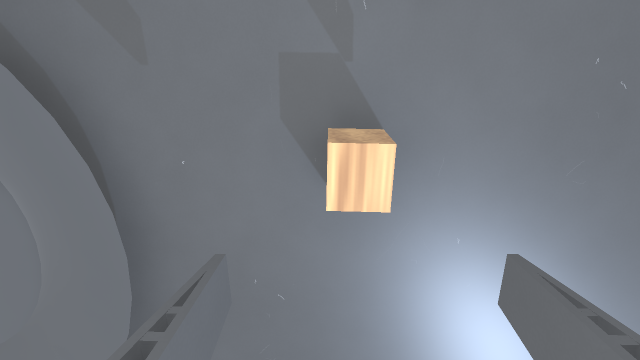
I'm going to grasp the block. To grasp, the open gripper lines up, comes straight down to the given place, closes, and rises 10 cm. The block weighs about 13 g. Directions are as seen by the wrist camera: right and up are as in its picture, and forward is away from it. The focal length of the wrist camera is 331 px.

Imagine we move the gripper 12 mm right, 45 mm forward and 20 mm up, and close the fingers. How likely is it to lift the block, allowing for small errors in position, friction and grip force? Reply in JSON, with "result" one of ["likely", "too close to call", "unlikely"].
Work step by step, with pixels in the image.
Open fingertips: (284, 201) and (472, 201)
Their height above the table: 17 mm
Way in: clear.
The fingers overlap it by 13 mm from their tips.
Width at the pads: 25 mm
Once gripped, the pads press on it head-on.
Weight: about 13 g
Center of mass: (356, 167), 12 mm horizontally from the middle of where it's gripped
The pads can hold that.
Answer: {"result": "likely"}

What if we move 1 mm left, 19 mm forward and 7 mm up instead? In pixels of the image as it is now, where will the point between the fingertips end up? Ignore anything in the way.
(354, 243)

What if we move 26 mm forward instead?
(354, 258)

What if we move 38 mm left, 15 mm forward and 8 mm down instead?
(246, 289)

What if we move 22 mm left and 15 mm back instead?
(283, 297)

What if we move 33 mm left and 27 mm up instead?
(253, 189)

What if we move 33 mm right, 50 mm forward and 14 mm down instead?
(423, 277)

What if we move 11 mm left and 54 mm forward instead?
(324, 244)
